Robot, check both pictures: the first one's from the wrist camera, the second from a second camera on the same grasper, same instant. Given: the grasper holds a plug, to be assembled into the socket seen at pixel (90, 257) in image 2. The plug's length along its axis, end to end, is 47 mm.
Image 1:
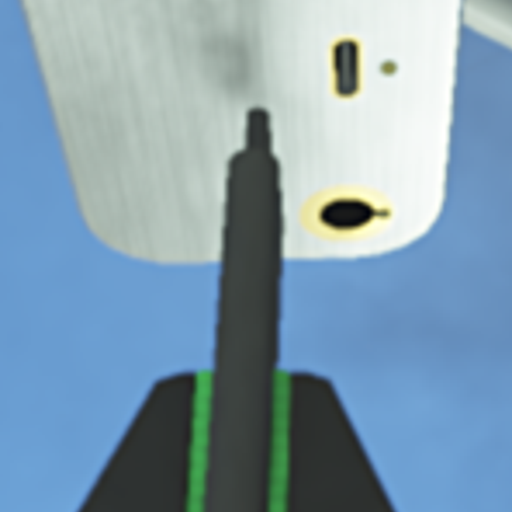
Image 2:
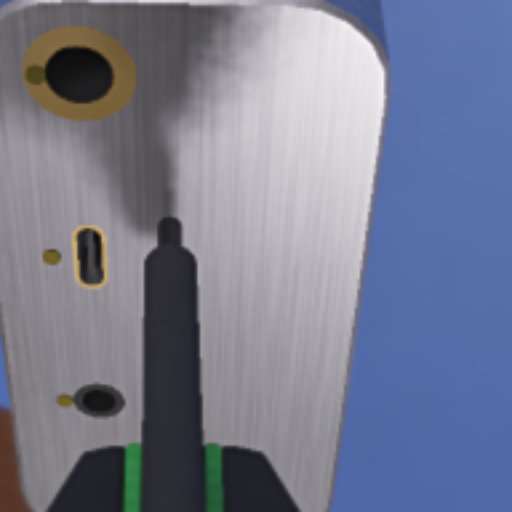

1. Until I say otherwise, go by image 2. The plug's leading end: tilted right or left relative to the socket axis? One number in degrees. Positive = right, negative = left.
-3
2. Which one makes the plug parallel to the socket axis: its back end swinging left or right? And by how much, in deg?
Left, 3°
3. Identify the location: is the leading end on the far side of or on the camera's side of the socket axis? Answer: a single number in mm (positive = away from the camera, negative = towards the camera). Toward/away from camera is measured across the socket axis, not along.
-6
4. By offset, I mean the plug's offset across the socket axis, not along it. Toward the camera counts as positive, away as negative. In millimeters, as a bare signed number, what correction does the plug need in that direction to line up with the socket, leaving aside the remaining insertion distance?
-6
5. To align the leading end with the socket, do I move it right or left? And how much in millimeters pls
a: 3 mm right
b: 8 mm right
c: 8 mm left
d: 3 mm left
c
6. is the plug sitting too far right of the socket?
yes
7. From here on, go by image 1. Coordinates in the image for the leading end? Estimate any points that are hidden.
(260, 132)
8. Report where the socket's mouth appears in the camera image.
(346, 68)
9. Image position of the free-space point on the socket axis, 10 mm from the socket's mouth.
(352, 147)
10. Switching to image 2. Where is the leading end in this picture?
(170, 245)
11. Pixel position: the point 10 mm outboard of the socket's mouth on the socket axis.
(80, 324)
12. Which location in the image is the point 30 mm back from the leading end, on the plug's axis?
(172, 482)
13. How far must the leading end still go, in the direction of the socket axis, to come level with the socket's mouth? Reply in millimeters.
3 mm
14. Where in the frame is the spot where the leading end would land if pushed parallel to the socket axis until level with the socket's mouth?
(171, 224)
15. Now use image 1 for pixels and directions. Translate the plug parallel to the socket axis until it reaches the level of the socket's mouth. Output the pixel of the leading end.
(259, 106)
